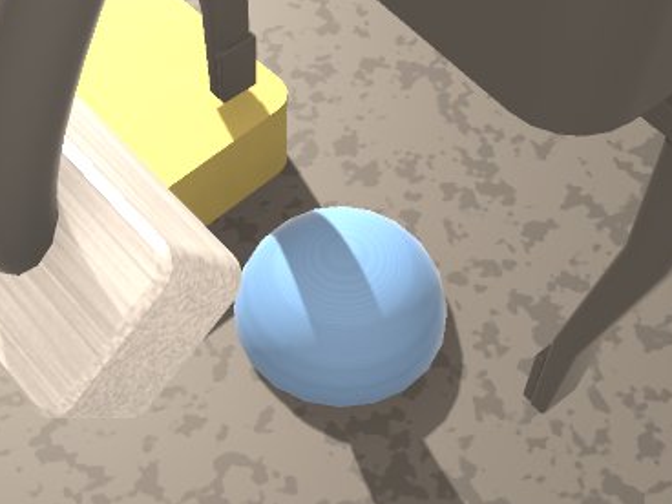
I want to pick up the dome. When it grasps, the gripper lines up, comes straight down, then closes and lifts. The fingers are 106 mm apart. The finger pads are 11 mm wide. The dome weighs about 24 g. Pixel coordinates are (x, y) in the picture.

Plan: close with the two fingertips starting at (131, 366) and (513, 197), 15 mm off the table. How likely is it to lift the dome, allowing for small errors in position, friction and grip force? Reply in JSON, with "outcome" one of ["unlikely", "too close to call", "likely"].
{"outcome": "too close to call"}
